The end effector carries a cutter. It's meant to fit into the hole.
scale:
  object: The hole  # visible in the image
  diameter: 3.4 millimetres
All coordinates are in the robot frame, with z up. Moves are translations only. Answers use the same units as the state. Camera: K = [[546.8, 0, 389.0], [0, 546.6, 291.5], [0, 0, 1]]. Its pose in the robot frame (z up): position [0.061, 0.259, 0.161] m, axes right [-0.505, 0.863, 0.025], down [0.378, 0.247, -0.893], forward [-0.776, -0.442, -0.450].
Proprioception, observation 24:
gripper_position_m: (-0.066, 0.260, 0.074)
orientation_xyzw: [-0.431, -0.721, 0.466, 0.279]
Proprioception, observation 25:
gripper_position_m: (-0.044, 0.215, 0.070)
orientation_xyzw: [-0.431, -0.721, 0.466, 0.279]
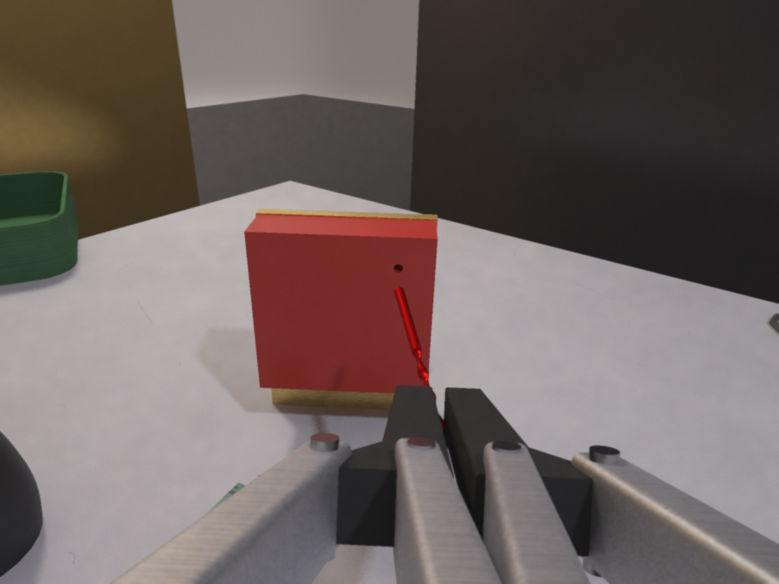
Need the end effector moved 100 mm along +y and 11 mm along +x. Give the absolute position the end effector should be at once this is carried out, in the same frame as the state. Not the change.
(-0.033, 0.315, 0.070)
